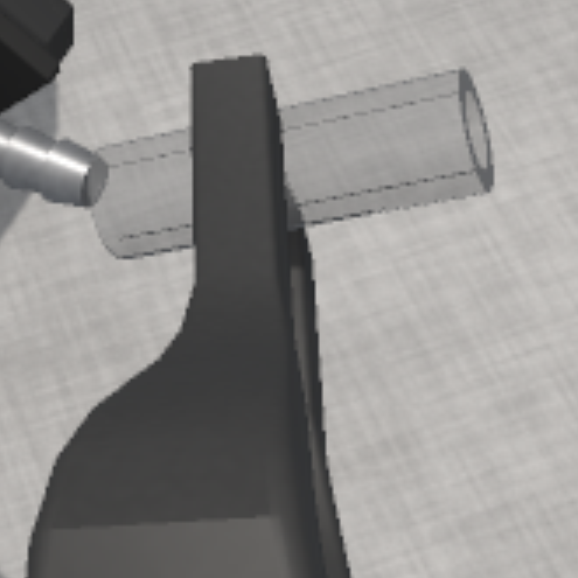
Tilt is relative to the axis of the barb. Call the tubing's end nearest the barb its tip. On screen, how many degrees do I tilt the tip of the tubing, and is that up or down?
28°, up
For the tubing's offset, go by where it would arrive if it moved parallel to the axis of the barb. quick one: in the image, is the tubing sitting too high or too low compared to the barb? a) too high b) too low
b
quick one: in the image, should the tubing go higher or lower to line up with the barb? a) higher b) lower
a
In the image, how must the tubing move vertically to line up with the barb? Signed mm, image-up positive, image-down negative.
+1.1 mm
